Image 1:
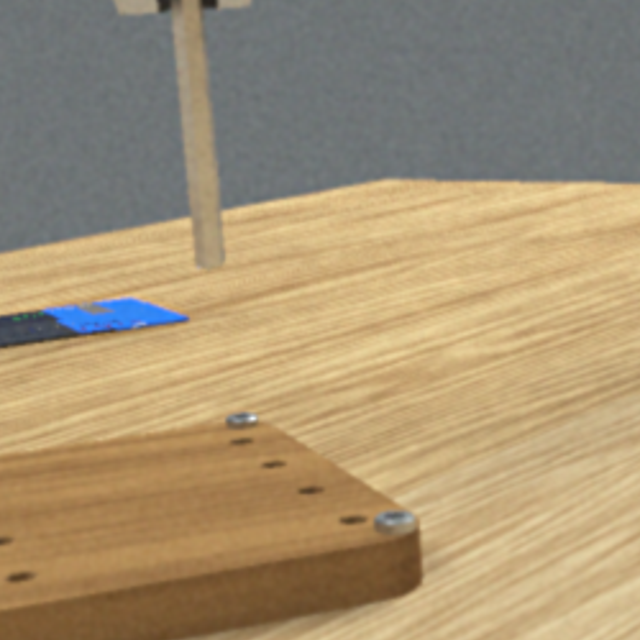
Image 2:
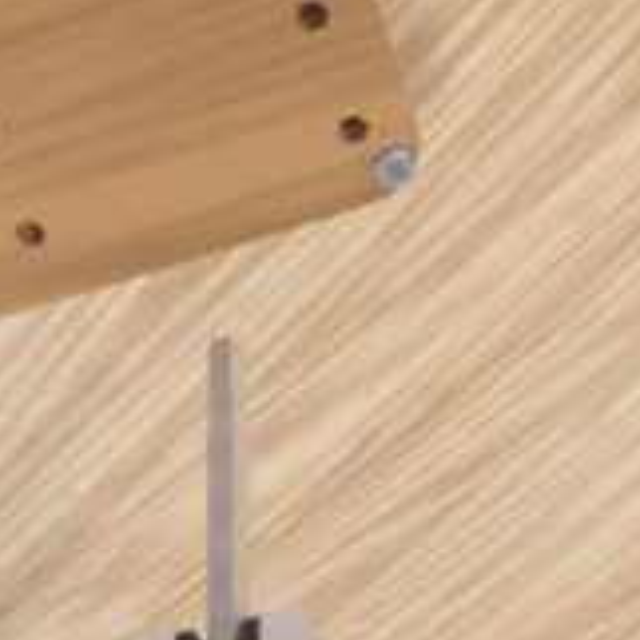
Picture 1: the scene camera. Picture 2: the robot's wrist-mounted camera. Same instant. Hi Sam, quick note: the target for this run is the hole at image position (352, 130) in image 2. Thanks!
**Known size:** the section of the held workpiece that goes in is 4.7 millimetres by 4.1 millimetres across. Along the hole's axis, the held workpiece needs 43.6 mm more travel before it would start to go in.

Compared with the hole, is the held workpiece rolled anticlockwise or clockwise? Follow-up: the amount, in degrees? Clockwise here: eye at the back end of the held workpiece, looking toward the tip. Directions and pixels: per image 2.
Hard to tell from this view: somewhere between 10° clockwise and 24° anticlockwise. A closer look or another angle would help.
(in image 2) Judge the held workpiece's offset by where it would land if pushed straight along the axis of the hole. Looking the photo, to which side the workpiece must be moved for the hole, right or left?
Right
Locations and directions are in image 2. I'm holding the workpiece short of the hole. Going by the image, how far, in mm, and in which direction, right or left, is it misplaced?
20 mm, left
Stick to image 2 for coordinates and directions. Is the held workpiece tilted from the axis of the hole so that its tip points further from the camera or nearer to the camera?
nearer
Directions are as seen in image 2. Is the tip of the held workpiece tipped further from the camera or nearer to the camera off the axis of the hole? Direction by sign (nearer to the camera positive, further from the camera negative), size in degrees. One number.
14
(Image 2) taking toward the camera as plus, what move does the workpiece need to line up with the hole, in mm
+5 mm
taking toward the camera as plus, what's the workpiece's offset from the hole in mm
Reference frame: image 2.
-5 mm
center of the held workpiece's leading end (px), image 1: (210, 264)
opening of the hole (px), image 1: (352, 519)
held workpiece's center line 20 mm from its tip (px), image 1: (199, 139)
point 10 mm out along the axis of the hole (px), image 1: (348, 458)
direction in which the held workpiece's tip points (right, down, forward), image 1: [0.07, 0.92, 0.38]
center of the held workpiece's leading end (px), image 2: (226, 345)
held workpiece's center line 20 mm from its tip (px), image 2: (227, 482)
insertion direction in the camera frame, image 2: [-0.01, -0.42, 0.91]
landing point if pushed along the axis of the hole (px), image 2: (226, 175)
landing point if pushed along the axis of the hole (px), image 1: (231, 541)
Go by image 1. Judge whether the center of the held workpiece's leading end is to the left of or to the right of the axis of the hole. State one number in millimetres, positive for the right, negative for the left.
-19
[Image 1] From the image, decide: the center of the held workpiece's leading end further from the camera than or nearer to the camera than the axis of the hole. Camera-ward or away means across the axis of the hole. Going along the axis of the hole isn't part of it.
nearer
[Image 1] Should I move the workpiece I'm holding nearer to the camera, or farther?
I should move it farther.
